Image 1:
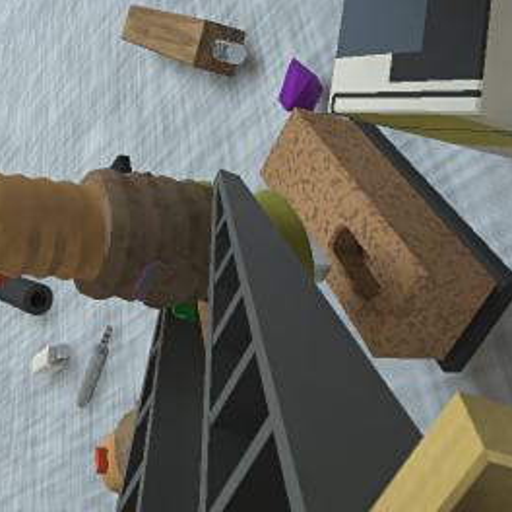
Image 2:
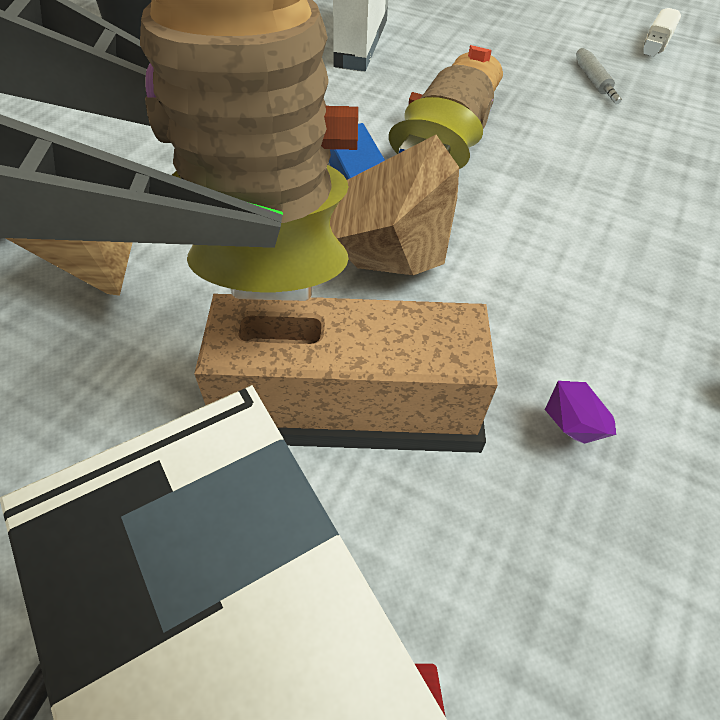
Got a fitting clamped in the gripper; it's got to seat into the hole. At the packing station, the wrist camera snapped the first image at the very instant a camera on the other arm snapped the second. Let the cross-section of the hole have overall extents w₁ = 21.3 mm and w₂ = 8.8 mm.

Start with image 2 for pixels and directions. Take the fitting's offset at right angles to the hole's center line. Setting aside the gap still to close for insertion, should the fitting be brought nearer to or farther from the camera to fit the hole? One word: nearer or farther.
farther
